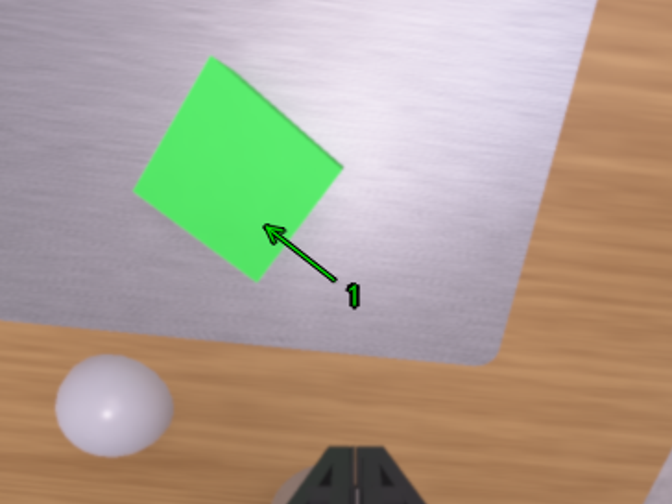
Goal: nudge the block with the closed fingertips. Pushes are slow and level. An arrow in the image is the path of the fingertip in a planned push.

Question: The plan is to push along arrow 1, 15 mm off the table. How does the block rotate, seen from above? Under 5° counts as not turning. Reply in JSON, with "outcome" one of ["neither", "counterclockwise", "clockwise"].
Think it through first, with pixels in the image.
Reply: The push goes from [334, 279] to [266, 227].
In the image, it goes mostly left.
The center of mass is at [245, 178].
The push's line passes below the center of mass.
Pushing left, below the center of mass, turns it clockwise.
Answer: {"outcome": "clockwise"}
